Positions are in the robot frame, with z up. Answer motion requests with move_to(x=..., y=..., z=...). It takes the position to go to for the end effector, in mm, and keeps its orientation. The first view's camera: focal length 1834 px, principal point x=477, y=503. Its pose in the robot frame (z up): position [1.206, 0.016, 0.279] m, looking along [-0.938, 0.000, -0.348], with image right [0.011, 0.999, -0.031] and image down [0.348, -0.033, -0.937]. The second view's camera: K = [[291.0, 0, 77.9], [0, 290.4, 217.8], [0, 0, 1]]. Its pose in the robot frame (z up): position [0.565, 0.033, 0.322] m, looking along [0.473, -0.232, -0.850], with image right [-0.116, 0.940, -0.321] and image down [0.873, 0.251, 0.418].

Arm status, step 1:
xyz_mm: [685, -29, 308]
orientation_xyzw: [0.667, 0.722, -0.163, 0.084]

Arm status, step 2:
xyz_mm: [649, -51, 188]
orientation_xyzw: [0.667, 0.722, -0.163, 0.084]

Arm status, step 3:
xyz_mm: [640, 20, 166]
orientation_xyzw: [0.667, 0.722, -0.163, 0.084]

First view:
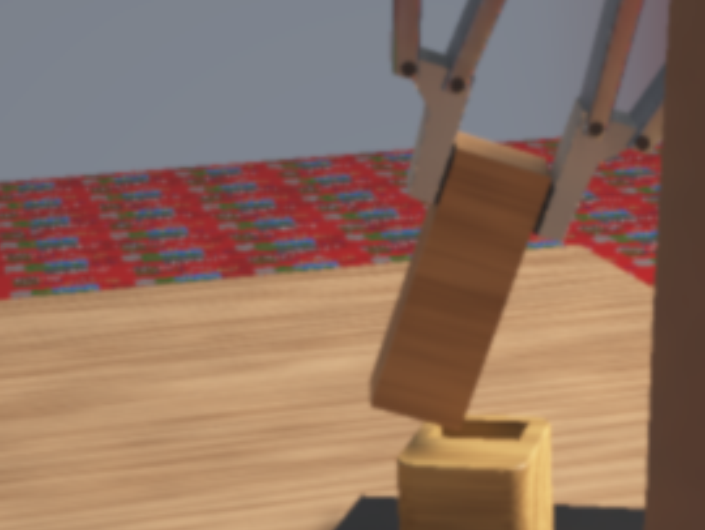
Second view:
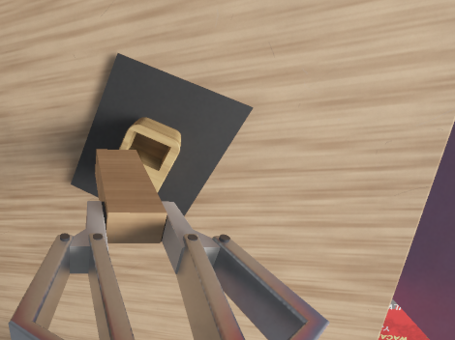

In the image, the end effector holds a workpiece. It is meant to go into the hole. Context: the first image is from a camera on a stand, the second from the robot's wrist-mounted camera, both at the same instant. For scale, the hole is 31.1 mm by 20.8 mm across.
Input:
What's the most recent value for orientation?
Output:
[0.667, 0.722, -0.163, 0.084]
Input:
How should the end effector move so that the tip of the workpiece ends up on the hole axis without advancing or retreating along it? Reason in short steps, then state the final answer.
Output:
Now at [640, 20, 166]
Move by [-10, 21, 0]
x: 640 - 10 = 630
y: 20 + 21 = 41
z: 166 + 0 = 166
Answer: move_to(x=630, y=41, z=166)
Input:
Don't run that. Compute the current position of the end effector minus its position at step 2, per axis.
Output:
[-9, 71, -22]
